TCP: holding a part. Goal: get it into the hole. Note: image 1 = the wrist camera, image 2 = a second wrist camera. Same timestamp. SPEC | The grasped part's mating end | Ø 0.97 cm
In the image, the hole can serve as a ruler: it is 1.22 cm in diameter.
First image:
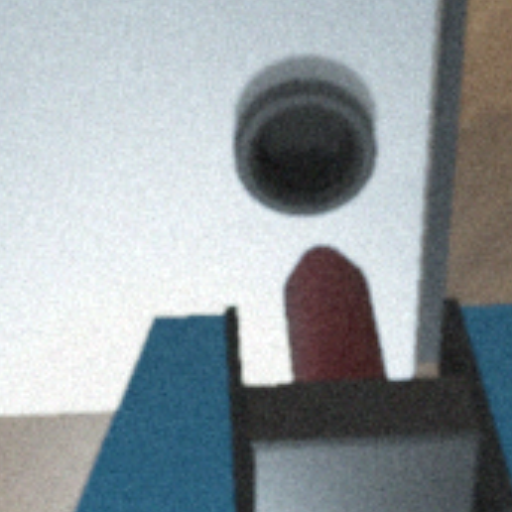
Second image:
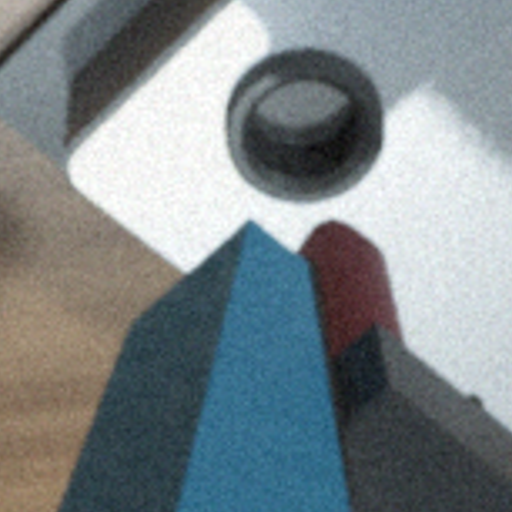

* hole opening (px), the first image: (306, 156)
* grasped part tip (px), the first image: (321, 264)
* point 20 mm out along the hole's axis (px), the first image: (319, 240)
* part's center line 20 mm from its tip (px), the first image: (338, 370)
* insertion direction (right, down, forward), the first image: [-0.11, -0.50, 0.86]
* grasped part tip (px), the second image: (332, 241)
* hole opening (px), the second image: (306, 136)
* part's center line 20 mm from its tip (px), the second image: (352, 359)
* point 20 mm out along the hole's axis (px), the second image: (321, 229)
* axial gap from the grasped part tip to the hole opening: 23.4 mm
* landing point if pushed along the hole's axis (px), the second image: (312, 130)
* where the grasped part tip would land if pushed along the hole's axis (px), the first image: (305, 163)

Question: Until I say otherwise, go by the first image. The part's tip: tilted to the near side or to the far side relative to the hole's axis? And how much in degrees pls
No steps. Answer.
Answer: 0 degrees

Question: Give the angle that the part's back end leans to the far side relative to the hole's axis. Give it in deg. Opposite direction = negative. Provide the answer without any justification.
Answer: 0

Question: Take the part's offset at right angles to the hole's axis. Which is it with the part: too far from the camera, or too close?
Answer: Too far from the camera, 1.0 mm.

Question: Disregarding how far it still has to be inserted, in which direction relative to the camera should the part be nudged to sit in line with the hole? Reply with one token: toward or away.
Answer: toward
